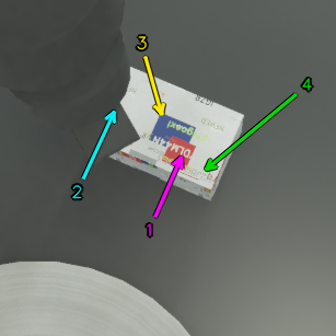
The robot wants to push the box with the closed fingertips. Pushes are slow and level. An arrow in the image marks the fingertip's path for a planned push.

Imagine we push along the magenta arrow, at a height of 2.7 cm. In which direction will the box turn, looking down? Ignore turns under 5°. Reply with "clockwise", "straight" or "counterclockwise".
counterclockwise
